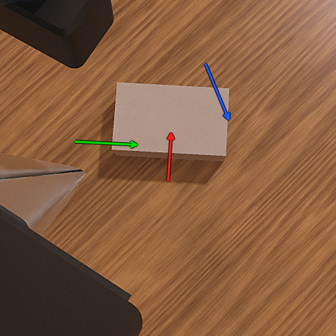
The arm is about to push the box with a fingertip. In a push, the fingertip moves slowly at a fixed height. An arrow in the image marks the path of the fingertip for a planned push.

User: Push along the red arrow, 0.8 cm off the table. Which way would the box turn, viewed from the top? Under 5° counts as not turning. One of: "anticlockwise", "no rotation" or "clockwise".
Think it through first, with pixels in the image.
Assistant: The push goes from (168, 180) to (171, 133).
In the image, it goes mostly up.
The center of mass is at (171, 122).
The push's line passes through the center of mass.
Pushing up, through the center of mass, slides it with almost no turn.
Answer: no rotation
